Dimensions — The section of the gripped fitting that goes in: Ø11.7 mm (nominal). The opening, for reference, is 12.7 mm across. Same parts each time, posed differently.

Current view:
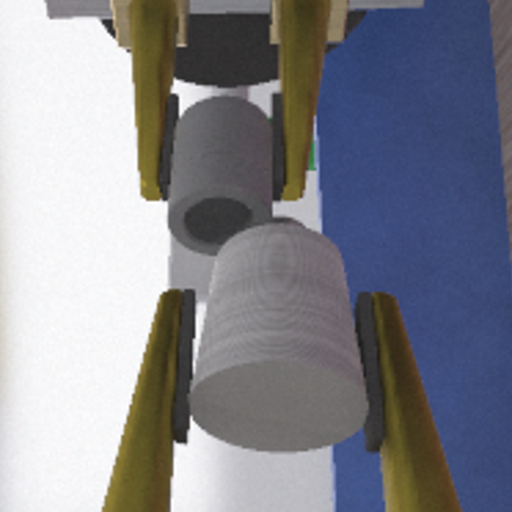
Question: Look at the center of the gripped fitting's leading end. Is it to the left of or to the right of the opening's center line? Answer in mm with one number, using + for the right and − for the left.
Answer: 10.6
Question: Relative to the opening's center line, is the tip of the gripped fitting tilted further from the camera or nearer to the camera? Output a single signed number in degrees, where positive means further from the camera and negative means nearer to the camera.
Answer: 2.4
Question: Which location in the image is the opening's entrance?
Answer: (219, 223)
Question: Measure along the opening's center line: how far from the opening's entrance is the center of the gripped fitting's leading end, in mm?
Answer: 3.2 mm

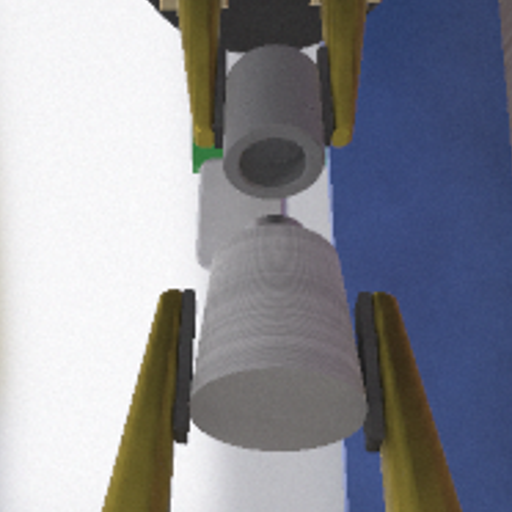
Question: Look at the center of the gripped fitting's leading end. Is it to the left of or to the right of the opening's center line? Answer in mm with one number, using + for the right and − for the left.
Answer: 0.0
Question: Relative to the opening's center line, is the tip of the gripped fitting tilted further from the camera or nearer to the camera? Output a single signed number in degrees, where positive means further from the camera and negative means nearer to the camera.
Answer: 0.0
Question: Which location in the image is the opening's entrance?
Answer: (273, 165)
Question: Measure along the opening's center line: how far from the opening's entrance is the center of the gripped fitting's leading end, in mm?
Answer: 17.8 mm

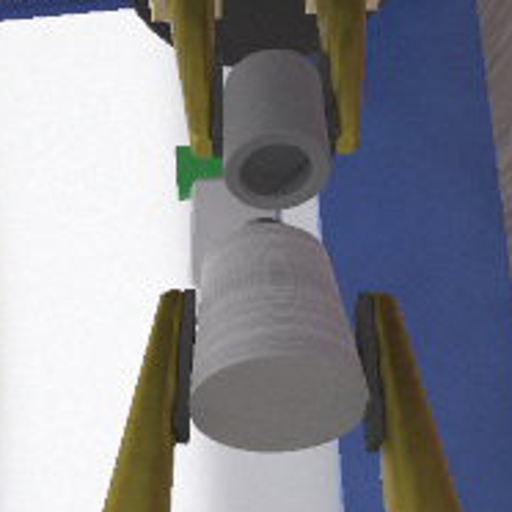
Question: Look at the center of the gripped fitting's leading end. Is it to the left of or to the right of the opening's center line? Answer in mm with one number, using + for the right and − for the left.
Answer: -3.2
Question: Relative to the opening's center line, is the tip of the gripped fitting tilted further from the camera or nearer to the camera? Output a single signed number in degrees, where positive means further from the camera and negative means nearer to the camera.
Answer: 2.2
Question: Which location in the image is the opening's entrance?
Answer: (276, 173)
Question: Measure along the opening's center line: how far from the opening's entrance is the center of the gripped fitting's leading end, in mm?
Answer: 10.6 mm

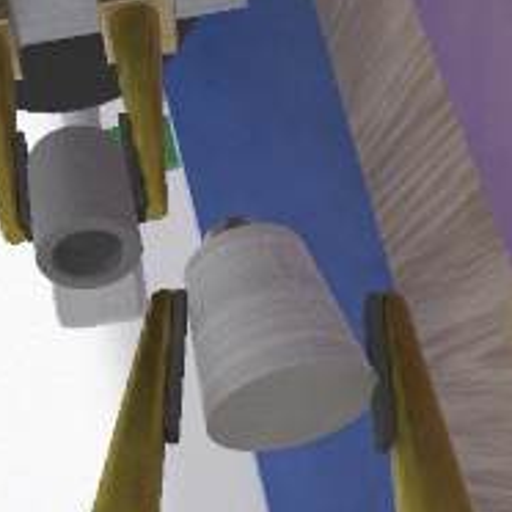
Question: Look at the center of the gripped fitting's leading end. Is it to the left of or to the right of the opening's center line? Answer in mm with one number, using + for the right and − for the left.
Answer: 25.9
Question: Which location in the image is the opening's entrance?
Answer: (89, 256)
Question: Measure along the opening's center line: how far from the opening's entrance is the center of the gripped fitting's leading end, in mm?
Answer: 0.3 mm

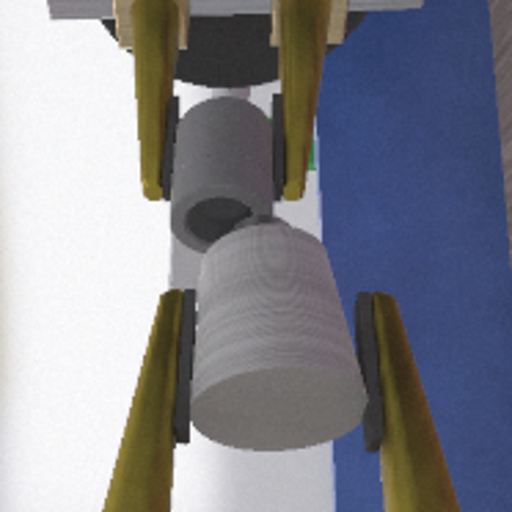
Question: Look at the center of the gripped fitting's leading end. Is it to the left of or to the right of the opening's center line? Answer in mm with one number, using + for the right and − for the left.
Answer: 7.3
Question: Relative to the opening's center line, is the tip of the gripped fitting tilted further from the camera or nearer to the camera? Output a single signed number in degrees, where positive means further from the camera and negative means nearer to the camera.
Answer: 0.1
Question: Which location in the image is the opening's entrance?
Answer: (220, 223)
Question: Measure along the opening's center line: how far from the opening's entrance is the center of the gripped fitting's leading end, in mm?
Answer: 4.4 mm

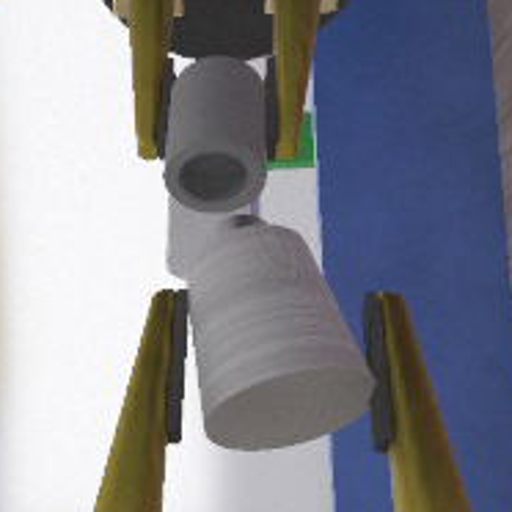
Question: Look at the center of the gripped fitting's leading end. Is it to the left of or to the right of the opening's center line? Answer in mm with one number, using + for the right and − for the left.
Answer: 4.5
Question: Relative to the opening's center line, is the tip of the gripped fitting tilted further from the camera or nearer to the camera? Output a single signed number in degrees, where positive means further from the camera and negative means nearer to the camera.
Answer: -2.2
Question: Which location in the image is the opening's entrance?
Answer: (214, 179)
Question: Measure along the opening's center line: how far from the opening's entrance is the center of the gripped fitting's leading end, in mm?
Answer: 12.8 mm

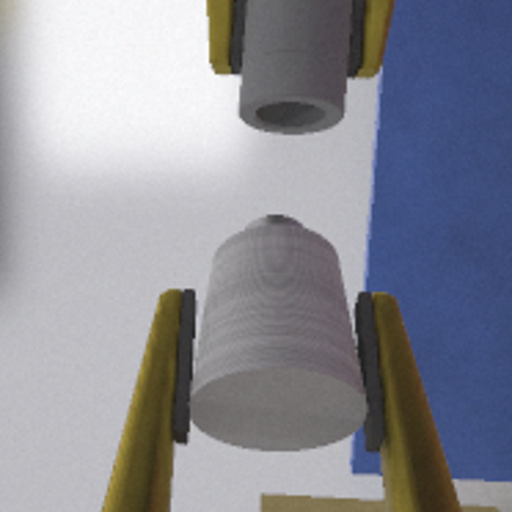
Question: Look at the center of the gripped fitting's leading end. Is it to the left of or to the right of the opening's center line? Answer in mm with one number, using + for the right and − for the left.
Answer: -1.3
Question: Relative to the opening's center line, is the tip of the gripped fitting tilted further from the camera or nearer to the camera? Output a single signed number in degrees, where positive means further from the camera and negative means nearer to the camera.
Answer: 28.7
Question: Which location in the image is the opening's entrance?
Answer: (290, 116)
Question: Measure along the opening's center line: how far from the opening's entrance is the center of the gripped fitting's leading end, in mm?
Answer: 23.2 mm

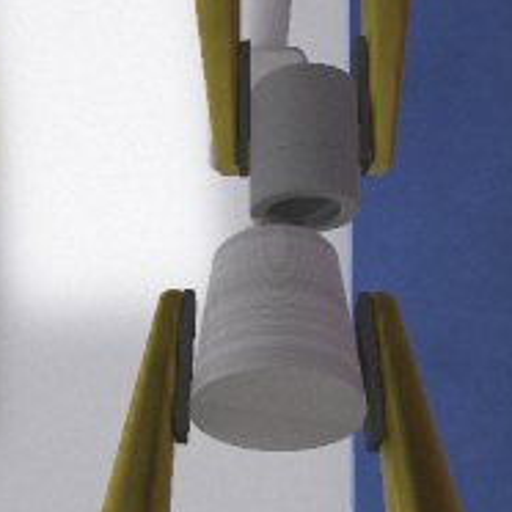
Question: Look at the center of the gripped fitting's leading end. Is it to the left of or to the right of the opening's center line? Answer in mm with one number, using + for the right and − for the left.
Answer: -5.3
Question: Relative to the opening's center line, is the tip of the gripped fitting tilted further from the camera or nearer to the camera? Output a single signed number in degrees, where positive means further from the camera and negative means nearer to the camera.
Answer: 18.4
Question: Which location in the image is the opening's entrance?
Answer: (304, 213)
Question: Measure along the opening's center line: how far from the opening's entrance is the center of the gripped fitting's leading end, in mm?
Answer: 3.6 mm
